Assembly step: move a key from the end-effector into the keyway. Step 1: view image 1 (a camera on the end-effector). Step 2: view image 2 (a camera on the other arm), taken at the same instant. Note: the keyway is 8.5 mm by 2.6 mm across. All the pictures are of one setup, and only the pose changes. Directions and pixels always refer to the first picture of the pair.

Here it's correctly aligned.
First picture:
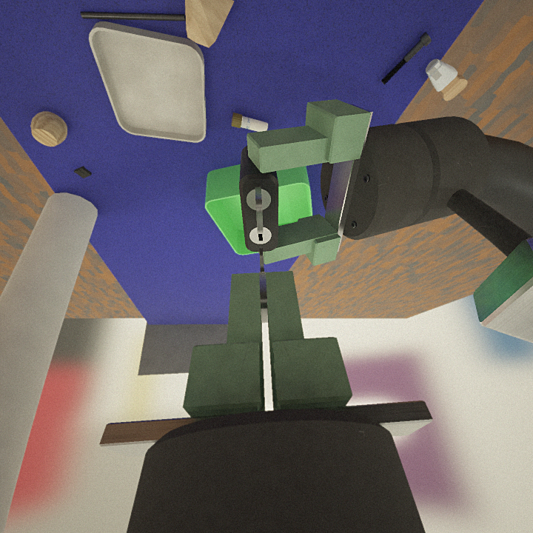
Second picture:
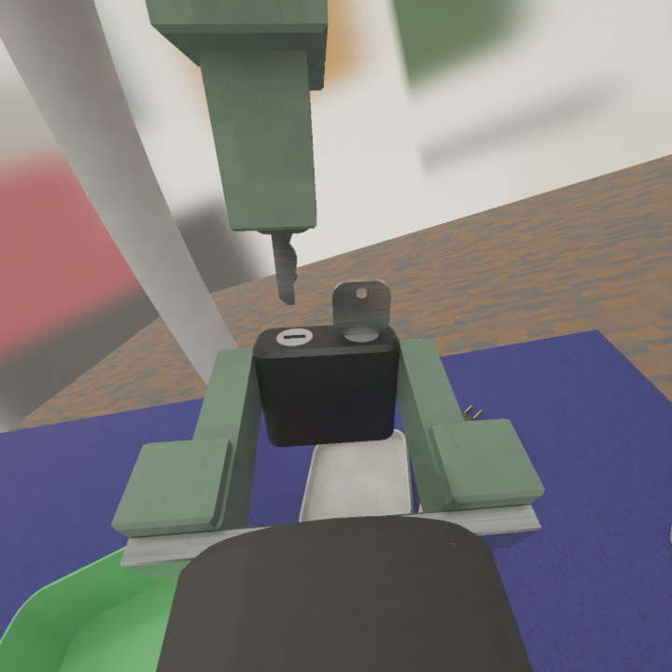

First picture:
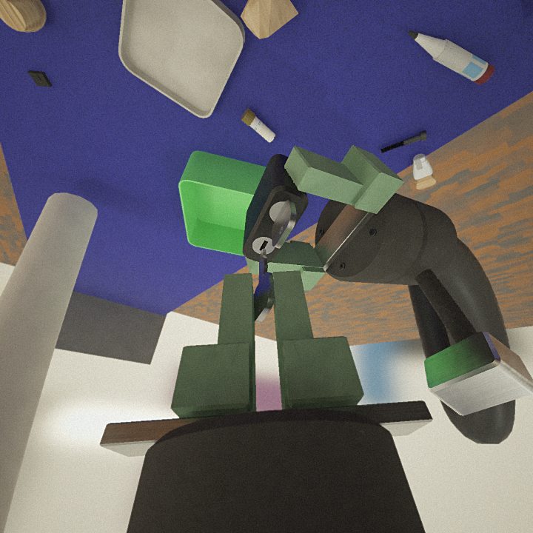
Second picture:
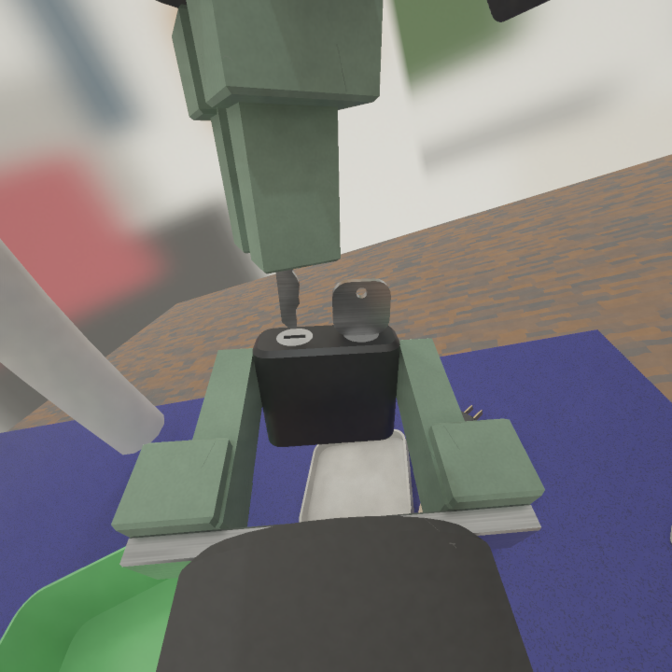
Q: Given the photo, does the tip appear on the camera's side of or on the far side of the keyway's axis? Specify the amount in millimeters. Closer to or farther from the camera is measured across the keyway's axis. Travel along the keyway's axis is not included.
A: 0 mm

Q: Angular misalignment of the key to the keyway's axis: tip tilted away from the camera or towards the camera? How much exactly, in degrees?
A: 0°

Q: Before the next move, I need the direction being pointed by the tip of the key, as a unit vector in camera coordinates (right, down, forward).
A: [-0.02, -0.69, 0.73]

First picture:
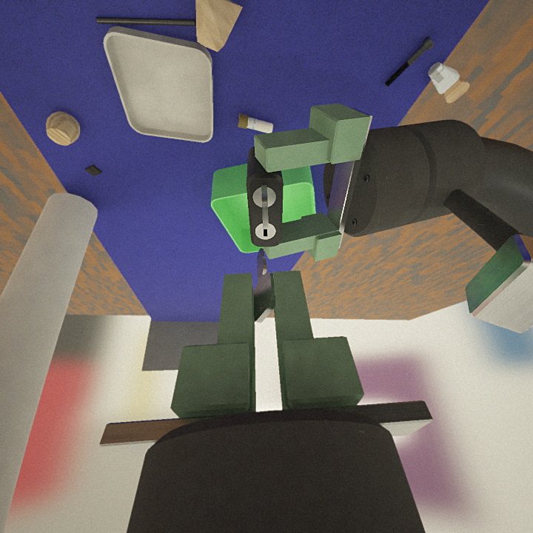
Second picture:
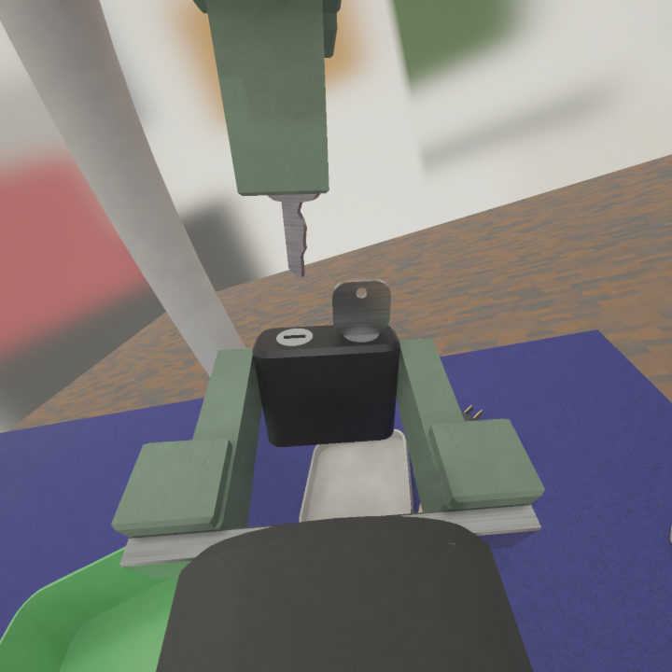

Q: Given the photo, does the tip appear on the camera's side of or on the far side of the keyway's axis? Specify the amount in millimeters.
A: 4 mm to the camera's side

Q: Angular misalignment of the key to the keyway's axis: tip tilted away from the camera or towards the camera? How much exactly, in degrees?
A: 0°

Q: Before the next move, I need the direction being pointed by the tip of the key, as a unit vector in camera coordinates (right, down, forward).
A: [-0.06, -0.70, 0.71]

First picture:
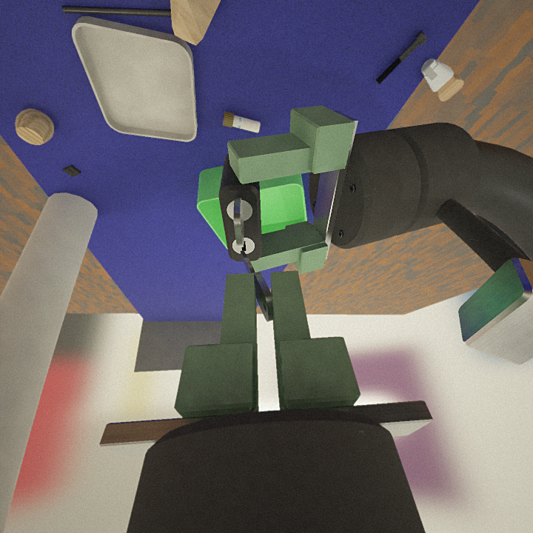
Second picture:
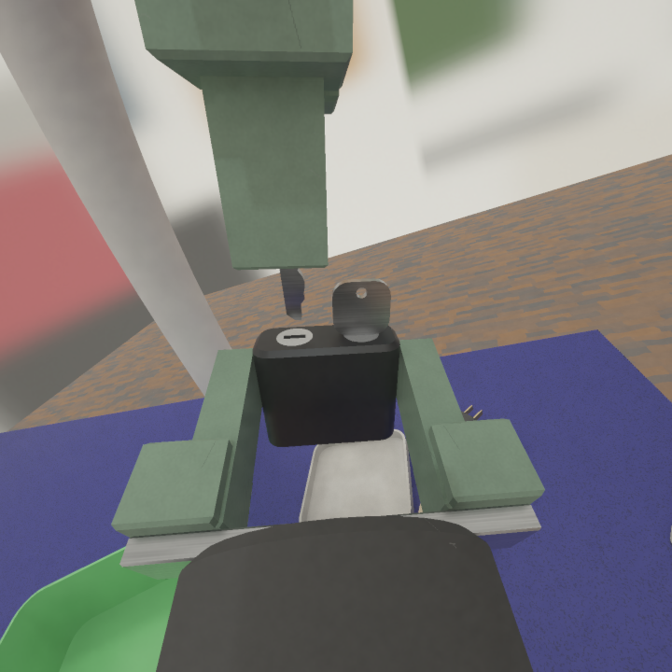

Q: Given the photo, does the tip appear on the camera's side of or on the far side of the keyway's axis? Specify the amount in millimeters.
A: 2 mm to the camera's side

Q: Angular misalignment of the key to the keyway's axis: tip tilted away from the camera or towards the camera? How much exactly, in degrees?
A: 3° away

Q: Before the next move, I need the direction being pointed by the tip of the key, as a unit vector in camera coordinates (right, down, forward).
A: [-0.37, -0.65, 0.66]

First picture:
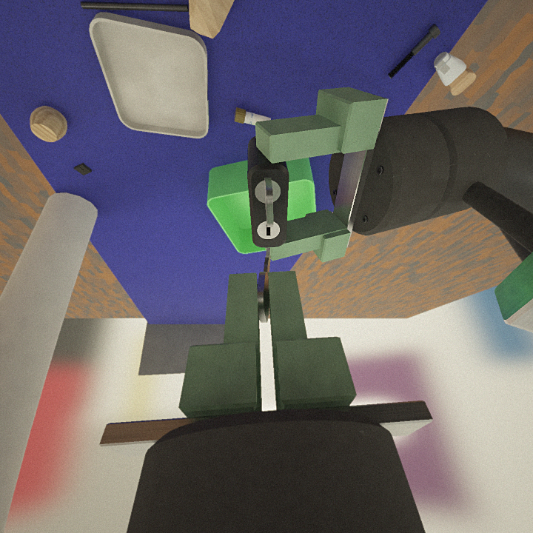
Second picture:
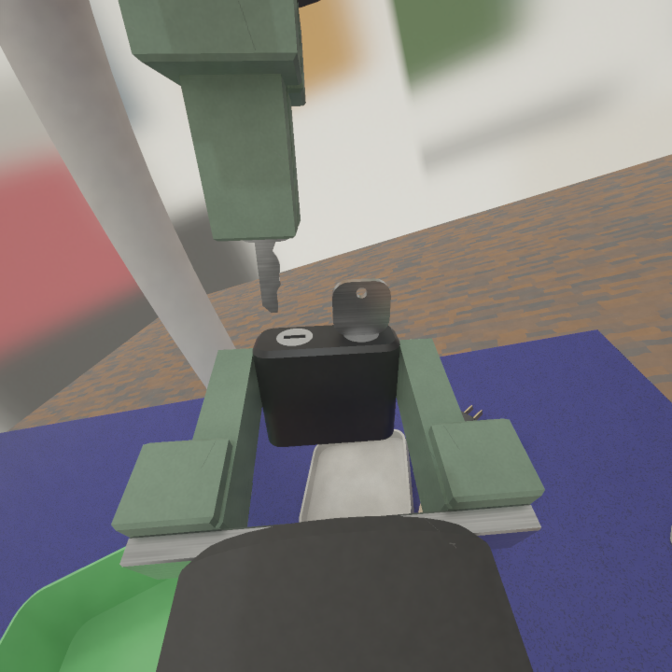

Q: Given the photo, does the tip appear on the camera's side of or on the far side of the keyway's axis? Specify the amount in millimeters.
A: 6 mm to the far side

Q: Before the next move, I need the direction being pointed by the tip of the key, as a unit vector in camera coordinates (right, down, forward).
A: [0.06, -0.70, 0.71]
